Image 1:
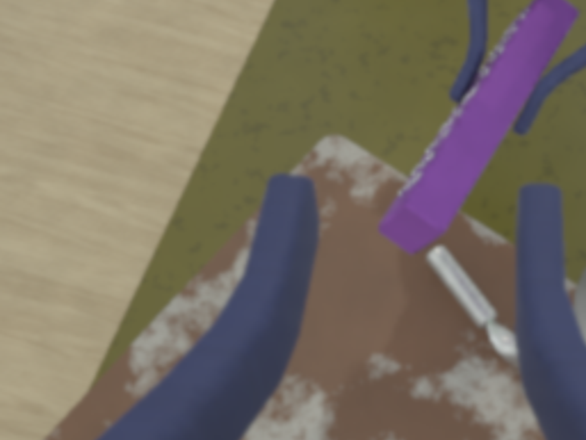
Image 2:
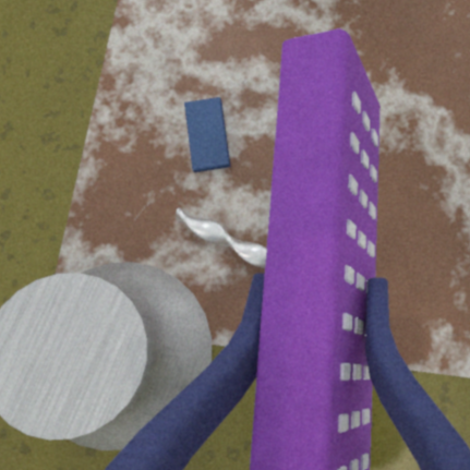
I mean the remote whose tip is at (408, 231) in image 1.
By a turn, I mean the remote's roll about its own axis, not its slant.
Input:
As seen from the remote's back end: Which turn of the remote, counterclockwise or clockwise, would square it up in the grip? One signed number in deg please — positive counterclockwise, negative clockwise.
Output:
-18

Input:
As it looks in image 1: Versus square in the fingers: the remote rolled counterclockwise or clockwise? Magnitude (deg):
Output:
clockwise, 18°

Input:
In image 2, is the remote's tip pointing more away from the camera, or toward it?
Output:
away
